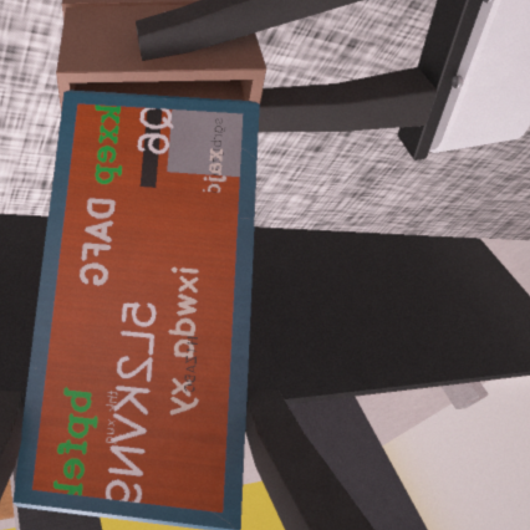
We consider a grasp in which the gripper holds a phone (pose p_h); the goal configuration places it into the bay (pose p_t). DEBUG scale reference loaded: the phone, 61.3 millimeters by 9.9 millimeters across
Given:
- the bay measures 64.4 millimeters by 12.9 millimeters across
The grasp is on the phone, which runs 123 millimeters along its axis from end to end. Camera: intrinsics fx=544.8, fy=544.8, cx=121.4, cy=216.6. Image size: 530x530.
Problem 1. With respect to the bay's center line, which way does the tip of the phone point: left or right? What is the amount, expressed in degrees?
right, 9 deg
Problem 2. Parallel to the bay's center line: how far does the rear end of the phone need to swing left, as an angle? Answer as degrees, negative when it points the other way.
-9
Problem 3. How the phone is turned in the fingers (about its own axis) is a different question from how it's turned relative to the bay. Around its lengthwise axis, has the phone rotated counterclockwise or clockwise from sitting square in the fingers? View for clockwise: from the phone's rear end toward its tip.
counterclockwise
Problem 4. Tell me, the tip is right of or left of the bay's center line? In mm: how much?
0.0 mm
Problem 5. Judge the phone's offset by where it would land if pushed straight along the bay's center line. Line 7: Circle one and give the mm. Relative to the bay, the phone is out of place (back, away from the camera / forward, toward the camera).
Forward, toward the camera, 11.1 mm
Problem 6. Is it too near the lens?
Yes
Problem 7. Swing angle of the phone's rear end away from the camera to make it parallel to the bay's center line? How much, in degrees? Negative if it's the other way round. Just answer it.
-30
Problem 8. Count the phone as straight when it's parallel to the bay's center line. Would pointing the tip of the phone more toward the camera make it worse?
Yes
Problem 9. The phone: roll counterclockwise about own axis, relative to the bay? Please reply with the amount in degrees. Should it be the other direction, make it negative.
1
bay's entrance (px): (160, 96)
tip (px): (160, 100)
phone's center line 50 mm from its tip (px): (147, 253)
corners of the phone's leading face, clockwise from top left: (68, 90), (254, 101), (251, 110), (72, 99)
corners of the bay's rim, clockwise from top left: (69, 82), (253, 79), (247, 109), (72, 112)
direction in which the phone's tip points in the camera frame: [0.09, -0.97, 0.21]
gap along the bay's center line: 17.8 mm
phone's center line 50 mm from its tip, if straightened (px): (169, 214)
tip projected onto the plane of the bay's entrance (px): (158, 69)
